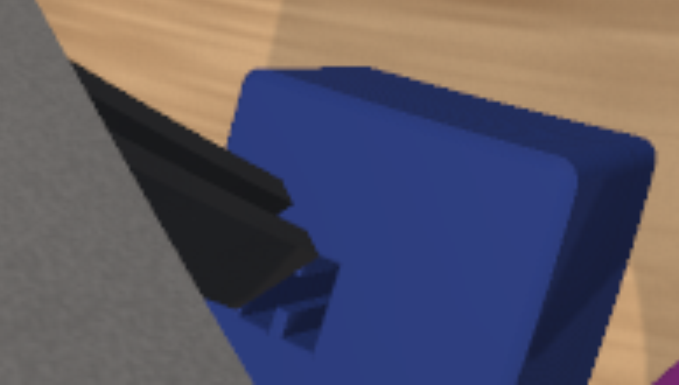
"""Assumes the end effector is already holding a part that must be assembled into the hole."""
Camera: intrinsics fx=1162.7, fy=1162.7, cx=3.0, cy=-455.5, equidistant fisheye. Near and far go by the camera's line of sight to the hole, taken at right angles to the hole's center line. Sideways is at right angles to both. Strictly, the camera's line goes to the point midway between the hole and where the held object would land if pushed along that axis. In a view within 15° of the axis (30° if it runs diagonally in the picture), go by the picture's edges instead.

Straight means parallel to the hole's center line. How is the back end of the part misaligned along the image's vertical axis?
Tilted up

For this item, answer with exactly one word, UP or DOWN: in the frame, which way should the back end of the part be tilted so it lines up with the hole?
DOWN

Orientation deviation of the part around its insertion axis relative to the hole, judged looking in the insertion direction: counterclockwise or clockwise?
clockwise

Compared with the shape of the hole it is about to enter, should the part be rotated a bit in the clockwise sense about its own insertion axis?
No

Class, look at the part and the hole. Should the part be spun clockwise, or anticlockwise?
anticlockwise

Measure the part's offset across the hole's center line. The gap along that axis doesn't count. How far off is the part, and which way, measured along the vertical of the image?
6.7 mm toward the top

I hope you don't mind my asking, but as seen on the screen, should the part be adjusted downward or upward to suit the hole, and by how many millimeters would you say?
Downward, 6.7 mm

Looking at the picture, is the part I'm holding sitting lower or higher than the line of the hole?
higher

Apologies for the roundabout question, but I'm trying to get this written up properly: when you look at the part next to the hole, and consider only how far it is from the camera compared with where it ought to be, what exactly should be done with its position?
Move it farther from the camera
